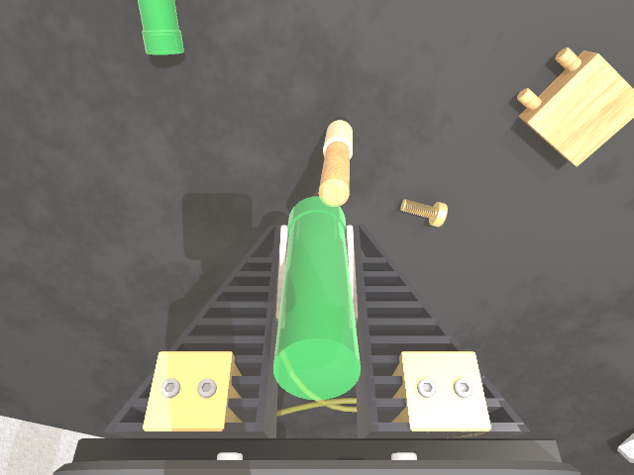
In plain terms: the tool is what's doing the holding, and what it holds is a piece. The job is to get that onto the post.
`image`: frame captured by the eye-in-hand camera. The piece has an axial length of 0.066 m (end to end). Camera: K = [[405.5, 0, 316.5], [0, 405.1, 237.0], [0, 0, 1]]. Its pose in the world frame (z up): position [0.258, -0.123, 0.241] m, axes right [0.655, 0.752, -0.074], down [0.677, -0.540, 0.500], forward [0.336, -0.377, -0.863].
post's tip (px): [333, 194]
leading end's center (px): [316, 221]
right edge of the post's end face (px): [345, 196]
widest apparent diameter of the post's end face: 23 px
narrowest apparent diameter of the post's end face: 21 px
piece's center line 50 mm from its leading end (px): [316, 319]
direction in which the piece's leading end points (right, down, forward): [0.00, -0.50, 0.87]
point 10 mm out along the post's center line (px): [332, 205]
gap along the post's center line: 24 mm
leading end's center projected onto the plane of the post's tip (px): [321, 193]

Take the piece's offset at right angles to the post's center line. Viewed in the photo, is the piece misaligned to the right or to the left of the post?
Left

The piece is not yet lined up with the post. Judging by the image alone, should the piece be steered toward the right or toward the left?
Toward the right

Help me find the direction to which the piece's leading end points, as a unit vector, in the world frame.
[-0.04, -0.06, -1.00]

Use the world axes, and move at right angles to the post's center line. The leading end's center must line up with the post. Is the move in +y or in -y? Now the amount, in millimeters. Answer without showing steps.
+y, 3 mm

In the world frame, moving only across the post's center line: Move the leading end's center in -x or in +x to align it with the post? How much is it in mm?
+x, 3 mm

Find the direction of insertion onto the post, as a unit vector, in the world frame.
[0.00, 0.00, -1.00]

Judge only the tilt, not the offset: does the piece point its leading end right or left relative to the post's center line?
left

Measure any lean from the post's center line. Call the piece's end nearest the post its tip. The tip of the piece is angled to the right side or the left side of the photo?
It is angled to the left side.

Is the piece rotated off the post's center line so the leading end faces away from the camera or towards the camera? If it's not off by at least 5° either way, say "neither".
neither
